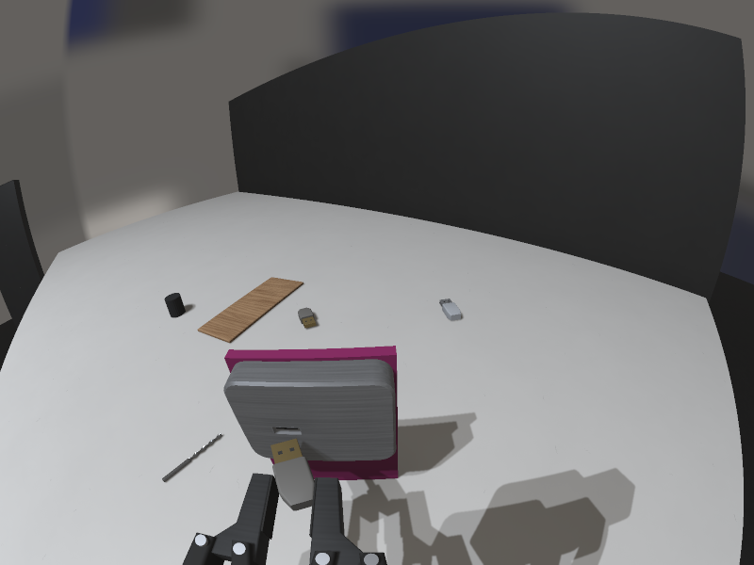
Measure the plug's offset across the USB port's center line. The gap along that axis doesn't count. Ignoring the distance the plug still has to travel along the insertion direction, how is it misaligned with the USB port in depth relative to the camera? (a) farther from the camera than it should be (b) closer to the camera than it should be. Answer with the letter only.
a

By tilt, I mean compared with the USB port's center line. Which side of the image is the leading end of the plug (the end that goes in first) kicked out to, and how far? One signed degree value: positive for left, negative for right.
20.4°

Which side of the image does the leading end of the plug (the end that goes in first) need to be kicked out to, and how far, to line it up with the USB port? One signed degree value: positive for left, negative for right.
-20.4°

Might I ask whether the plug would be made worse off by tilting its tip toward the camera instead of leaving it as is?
No

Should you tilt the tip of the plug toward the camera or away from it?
toward

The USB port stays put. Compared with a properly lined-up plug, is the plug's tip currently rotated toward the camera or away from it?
The tip is rotated 10.6° away from the camera.
